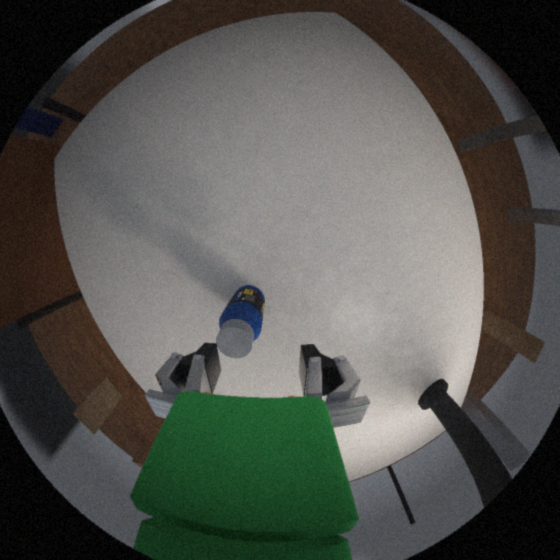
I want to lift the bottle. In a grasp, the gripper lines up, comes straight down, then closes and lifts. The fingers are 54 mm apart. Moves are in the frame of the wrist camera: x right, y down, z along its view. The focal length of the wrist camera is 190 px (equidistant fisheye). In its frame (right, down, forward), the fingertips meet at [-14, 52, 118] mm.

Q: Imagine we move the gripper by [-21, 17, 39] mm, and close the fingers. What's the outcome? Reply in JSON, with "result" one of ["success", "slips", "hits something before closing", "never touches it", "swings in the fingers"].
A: {"result": "slips"}

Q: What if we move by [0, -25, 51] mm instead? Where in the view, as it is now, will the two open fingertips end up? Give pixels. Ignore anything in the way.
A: [234, 310] and [294, 311]

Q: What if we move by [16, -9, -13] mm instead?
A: [237, 354] and [328, 352]

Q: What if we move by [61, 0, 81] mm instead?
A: [299, 329] and [346, 327]

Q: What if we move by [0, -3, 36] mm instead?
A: [231, 338] and [295, 338]

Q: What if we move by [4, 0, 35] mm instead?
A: [236, 342] and [300, 342]

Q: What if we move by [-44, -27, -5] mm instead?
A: [157, 316] and [229, 321]

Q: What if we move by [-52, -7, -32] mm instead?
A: [127, 354] and [203, 368]
